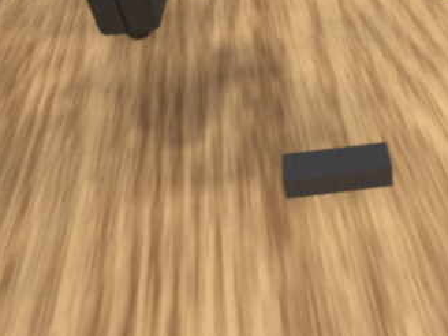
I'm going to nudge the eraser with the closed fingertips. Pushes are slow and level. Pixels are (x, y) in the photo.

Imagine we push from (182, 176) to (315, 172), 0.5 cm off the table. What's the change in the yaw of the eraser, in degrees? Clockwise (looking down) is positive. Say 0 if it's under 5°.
0
